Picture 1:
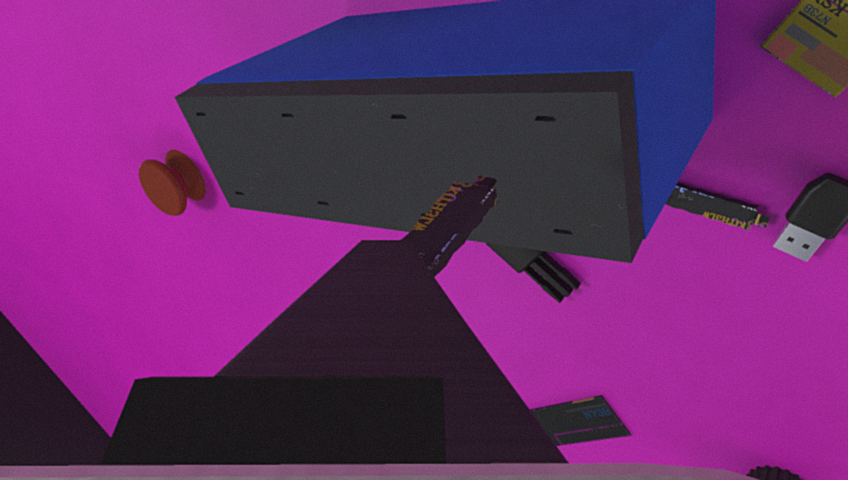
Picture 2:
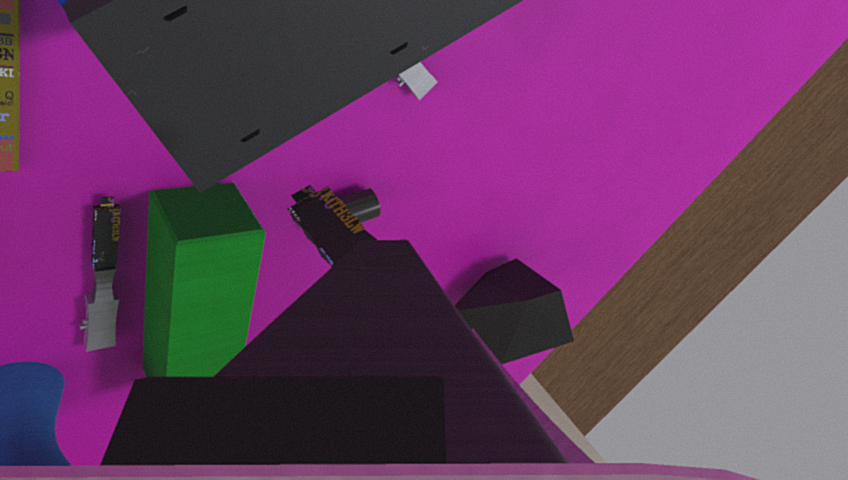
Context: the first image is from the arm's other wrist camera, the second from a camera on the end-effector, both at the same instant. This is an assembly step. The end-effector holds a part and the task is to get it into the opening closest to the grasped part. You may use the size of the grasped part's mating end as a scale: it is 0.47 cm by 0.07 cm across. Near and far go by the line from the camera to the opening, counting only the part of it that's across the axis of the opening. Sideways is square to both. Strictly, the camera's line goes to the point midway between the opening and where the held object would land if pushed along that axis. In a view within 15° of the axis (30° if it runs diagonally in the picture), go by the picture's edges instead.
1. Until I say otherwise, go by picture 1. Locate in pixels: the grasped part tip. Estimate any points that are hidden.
(487, 178)

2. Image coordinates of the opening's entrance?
(544, 118)

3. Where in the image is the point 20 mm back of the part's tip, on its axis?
(436, 237)

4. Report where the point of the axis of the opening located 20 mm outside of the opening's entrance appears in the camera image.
(508, 163)

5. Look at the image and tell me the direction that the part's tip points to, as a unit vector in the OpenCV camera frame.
[0.53, -0.60, 0.60]

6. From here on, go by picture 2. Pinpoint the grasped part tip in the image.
(300, 191)

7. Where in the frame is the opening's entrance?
(250, 136)

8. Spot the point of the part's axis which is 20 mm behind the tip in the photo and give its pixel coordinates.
(344, 243)

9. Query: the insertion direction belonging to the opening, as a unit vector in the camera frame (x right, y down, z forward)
[-0.51, -0.57, 0.64]

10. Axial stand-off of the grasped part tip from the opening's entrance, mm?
26.3 mm

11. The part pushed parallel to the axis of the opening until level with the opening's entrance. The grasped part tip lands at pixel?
(257, 132)

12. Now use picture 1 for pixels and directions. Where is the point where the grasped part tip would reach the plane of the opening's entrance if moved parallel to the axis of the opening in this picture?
(537, 118)

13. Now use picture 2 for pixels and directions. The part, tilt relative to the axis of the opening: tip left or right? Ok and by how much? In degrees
Left, 2 degrees

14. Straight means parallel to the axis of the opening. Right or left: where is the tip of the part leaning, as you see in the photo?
left

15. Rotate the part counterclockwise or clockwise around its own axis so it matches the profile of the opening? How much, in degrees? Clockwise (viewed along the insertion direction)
Counterclockwise, 5 degrees

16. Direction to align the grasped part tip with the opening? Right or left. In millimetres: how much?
Left, 1.7 mm

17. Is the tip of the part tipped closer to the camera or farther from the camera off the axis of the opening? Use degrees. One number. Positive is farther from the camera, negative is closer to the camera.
1

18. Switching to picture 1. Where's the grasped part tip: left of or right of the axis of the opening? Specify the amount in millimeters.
Left, 1.3 mm

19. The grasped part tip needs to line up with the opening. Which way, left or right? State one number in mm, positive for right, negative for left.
1.3
